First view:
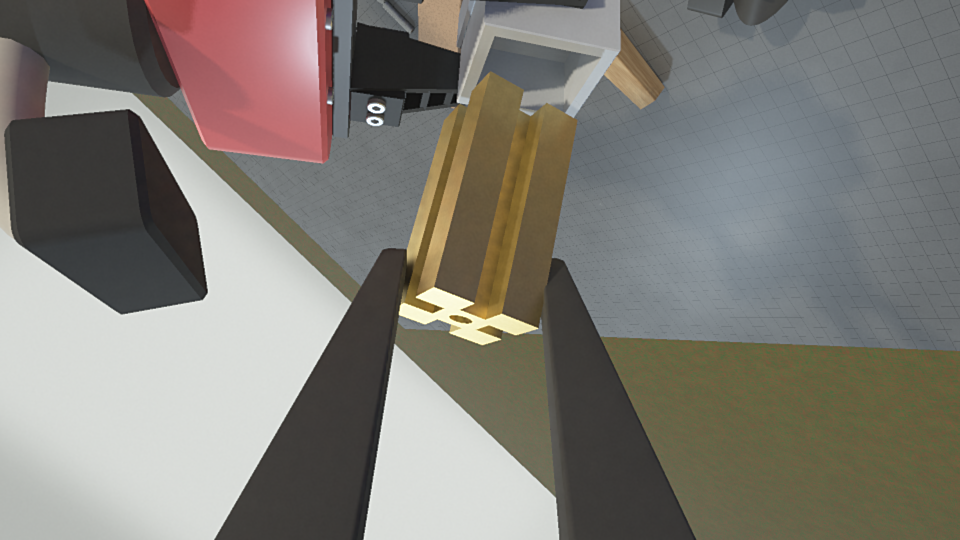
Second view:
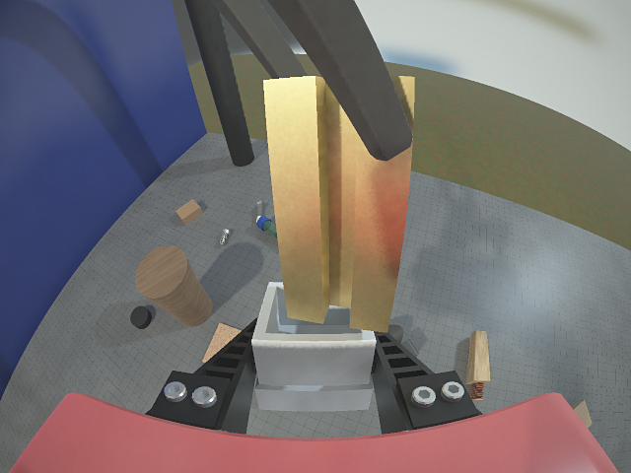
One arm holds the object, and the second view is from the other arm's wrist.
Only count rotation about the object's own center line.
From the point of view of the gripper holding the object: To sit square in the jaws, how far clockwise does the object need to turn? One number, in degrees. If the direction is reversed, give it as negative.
-26
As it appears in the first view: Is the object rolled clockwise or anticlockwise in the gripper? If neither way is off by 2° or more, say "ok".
Clockwise
